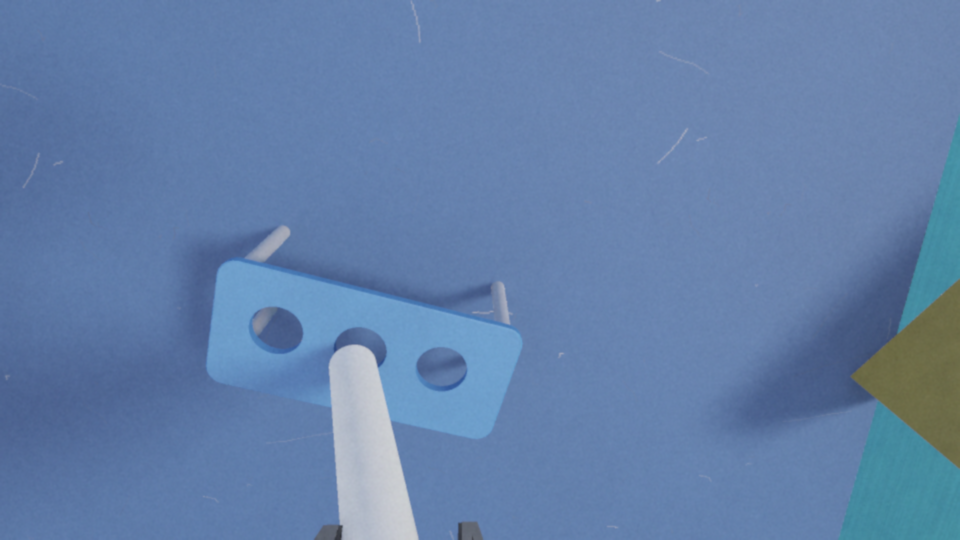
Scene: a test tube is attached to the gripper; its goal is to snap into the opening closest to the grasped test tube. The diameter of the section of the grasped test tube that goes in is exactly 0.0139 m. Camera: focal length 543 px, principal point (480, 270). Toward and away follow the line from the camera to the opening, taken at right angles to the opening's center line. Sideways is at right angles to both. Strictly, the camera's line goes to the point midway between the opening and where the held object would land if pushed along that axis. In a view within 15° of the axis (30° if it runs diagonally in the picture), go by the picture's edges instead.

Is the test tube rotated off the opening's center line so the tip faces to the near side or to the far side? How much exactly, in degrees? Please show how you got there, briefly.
Tip at (352, 364)
50 mm back along its center line: (368, 468)
If it were straight, that would be at (308, 484)
The difference has a component of 26.0 px to the near side
At about 3.56 px/mm, that's 26.0 / 3.56 = 7.3 mm
Its rear end leans asin(7.3 / 50) = 8° that way, so its tip points to the far side
=> Far side, 8°
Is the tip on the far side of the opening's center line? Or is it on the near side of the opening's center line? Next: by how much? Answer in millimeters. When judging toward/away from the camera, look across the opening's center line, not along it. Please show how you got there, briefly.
Tip at (352, 364), opening at (360, 350)
Gap along the axis ≈ 3.2 mm
Pushed straight in, it lands at (354, 358)
Its miss has a component of 9.7 px to the far side
Scale that way ≈ 2.78 px/mm
Offset = 9.7 / 2.78 = 3.5 mm
=> Far side, 3.5 mm
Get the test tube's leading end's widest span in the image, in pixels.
42 px
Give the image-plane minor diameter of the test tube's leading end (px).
36 px
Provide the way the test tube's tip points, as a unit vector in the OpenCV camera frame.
[-0.28, -0.31, 0.91]
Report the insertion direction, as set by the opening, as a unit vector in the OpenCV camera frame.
[-0.02, -0.37, 0.93]
